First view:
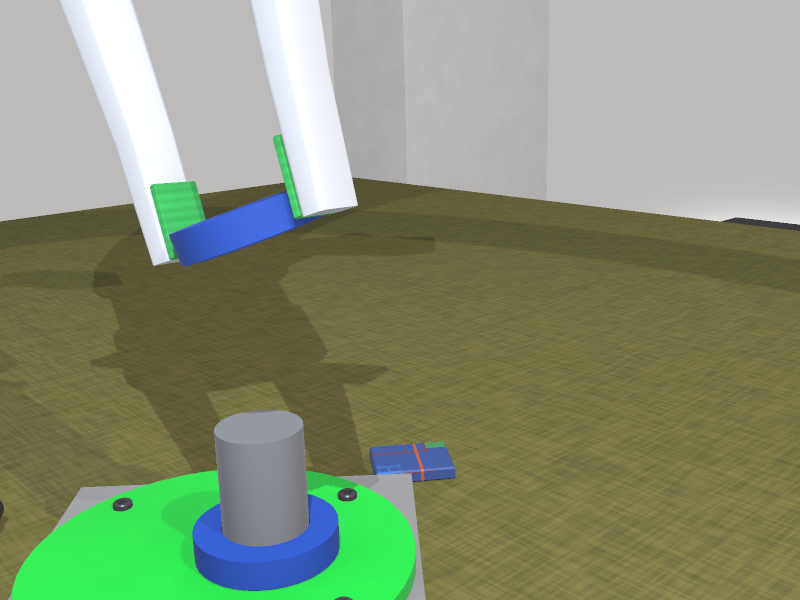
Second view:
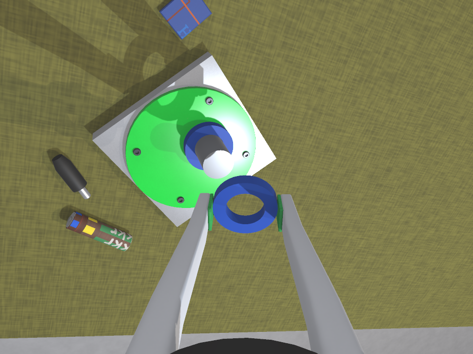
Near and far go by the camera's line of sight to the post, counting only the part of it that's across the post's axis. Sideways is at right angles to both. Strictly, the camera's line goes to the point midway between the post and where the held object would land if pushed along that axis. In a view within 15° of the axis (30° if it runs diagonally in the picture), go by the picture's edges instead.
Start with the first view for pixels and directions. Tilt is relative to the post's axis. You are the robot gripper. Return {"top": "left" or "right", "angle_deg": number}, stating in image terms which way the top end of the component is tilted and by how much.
{"top": "left", "angle_deg": 17}
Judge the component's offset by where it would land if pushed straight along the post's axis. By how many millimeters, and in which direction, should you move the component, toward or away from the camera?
2 mm away from the camera
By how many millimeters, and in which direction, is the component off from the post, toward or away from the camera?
2 mm toward the camera
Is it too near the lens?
Yes
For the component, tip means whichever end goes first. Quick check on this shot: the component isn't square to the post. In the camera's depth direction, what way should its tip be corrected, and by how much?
Away from the camera, 8°
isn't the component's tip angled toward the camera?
yes
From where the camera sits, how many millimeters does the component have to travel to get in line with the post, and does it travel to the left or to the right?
3 mm, to the left
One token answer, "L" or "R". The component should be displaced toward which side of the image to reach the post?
L
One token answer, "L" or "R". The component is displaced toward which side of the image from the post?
R
